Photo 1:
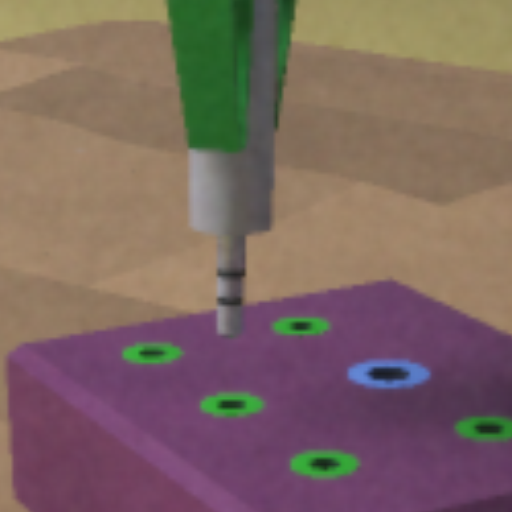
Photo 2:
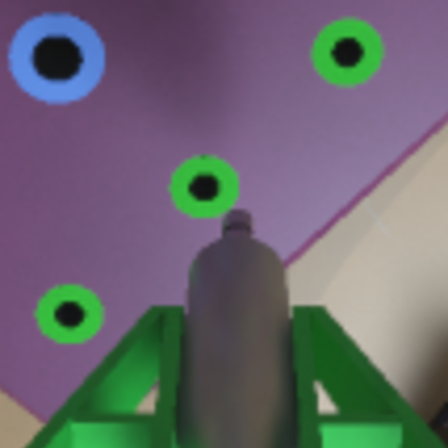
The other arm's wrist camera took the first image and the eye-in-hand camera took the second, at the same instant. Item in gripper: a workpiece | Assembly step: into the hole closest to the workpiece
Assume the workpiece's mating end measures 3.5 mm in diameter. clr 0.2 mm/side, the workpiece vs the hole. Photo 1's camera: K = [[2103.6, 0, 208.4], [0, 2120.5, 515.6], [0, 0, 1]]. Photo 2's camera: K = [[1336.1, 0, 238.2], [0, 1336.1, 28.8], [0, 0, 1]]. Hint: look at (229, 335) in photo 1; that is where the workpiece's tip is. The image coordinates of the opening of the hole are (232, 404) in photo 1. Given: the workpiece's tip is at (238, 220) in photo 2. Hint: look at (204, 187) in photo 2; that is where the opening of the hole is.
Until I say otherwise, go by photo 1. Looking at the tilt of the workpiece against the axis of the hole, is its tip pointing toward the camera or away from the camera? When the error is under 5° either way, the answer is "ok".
ok
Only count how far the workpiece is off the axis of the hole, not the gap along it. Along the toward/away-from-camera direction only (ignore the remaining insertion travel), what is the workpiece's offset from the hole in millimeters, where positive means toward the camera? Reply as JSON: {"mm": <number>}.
{"mm": 3.6}
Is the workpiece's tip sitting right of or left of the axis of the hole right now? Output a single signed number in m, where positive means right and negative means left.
-0.0002
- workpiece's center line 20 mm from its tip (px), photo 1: (232, 178)
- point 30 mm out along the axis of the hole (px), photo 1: (228, 178)
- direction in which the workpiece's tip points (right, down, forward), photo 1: [-0.01, 0.94, 0.35]
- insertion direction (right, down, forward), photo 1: [0.02, 0.92, 0.39]
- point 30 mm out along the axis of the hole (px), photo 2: (213, 318)
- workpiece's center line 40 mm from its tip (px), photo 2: (236, 431)
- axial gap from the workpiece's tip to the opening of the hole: 0.0107 m
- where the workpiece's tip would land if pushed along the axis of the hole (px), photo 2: (233, 179)
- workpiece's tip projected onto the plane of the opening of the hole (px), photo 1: (231, 414)
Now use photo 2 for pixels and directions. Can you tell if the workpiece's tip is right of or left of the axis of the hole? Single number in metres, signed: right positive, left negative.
0.0035
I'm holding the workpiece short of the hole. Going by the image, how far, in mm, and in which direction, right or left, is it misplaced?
3.5 mm, right
